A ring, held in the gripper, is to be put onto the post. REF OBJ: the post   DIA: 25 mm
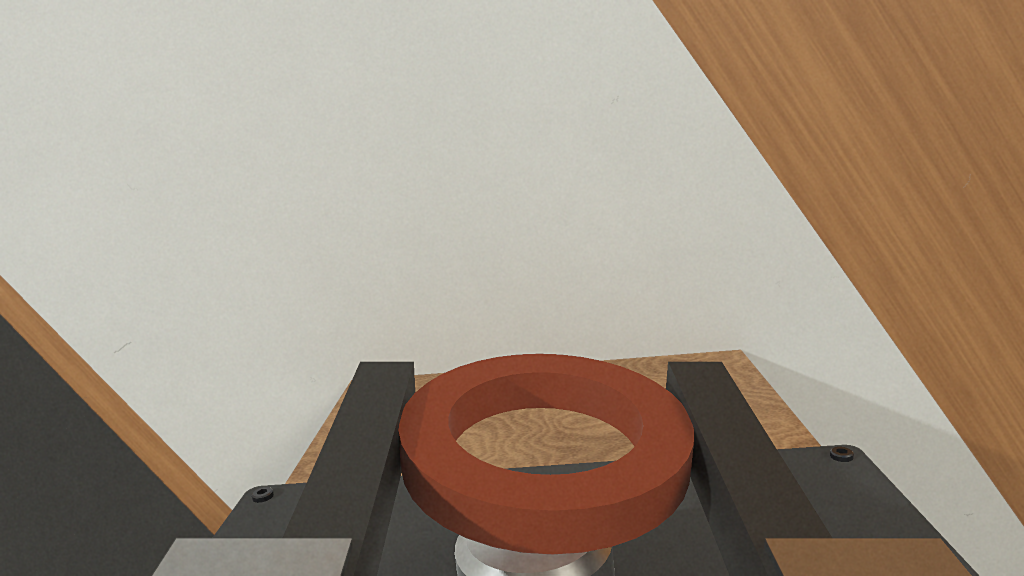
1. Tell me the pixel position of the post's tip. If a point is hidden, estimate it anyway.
(531, 530)
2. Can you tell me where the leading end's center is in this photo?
(544, 456)
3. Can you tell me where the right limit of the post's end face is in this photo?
(598, 524)
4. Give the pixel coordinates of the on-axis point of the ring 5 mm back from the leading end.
(544, 427)
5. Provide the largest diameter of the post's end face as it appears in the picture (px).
133 px
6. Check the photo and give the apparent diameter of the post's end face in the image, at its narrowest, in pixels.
78 px
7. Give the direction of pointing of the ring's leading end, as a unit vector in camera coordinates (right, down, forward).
[0.00, 0.94, 0.34]
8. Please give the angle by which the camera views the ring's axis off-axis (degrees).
56°
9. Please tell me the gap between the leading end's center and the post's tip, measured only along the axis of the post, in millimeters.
13 mm
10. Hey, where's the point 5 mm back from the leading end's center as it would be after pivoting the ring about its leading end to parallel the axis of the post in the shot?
(541, 426)
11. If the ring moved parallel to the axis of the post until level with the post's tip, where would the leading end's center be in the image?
(550, 528)
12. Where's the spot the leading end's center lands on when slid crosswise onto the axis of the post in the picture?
(524, 458)
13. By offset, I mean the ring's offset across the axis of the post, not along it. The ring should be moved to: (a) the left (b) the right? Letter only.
a
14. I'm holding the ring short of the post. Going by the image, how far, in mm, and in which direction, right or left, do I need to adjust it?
3 mm, left
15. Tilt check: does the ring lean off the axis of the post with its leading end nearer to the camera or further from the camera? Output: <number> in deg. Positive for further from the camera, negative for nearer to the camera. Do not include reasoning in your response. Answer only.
6
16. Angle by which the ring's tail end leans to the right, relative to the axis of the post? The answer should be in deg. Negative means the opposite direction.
5
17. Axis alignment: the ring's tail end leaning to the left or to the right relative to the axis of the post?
right
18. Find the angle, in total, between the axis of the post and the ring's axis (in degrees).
8°
